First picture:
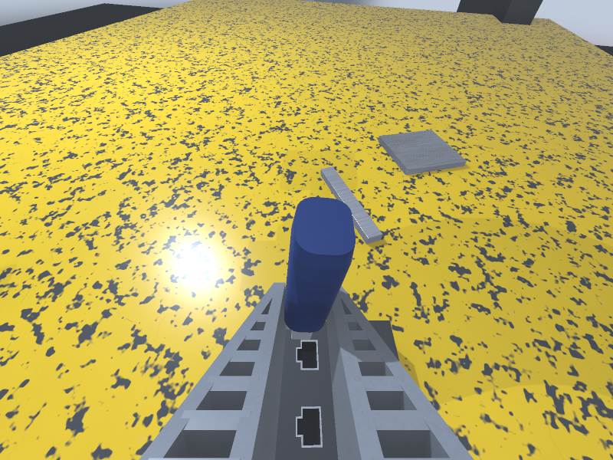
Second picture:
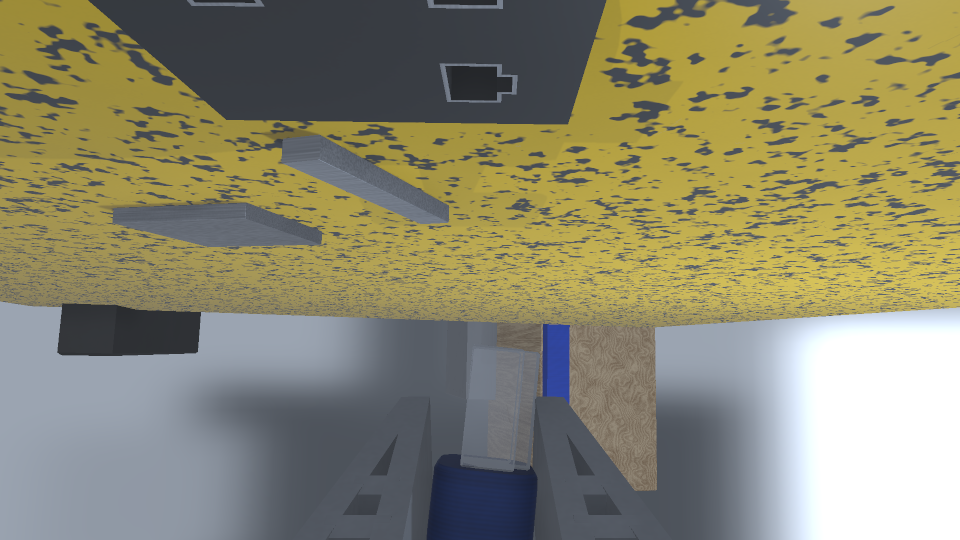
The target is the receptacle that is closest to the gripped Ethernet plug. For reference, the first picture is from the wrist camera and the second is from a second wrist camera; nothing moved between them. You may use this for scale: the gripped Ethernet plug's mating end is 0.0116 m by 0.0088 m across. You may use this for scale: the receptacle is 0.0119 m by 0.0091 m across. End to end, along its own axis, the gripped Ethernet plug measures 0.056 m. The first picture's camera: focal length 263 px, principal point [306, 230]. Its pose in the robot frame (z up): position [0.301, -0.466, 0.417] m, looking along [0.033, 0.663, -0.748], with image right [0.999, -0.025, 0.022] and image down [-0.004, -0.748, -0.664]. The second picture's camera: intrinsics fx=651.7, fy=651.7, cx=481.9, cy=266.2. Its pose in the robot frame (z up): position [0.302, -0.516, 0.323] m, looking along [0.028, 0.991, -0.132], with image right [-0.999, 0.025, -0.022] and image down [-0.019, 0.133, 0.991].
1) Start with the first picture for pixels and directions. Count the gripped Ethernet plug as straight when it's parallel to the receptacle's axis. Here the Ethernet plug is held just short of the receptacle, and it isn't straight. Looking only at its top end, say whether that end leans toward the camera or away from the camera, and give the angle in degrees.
Toward the camera, 2°

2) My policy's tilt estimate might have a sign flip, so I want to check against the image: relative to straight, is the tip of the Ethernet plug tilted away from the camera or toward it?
The tip is tilted away from the camera.

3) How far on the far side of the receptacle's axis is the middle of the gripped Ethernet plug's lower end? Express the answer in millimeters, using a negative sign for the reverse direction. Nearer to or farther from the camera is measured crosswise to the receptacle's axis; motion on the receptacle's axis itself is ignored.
0

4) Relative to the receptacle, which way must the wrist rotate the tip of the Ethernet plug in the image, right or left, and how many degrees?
Right, 5 degrees

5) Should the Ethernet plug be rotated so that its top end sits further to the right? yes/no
no

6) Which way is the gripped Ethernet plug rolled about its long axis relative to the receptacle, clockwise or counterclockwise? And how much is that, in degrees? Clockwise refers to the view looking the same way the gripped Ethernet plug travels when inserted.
clockwise, 1°

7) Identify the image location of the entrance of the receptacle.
[309, 354]

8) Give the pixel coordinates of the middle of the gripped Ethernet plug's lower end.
[300, 323]

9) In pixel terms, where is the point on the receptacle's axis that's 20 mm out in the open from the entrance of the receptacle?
[310, 339]

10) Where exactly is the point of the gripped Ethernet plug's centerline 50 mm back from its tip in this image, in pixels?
[320, 241]

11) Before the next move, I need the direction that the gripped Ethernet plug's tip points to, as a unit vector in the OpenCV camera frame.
[-0.10, 0.63, 0.77]

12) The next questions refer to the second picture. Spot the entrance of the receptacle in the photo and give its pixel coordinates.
[472, 84]

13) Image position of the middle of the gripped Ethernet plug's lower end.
[497, 348]

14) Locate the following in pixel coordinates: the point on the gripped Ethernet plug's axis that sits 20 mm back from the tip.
[482, 503]

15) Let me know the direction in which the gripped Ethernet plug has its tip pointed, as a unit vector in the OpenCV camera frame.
[0.10, -0.98, 0.17]

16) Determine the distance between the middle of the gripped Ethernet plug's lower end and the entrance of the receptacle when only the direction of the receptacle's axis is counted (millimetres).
37 mm

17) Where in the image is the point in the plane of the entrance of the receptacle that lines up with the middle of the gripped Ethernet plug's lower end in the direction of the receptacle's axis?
[502, 84]

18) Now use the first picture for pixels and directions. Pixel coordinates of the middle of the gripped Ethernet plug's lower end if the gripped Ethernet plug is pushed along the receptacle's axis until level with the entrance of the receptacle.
[300, 354]
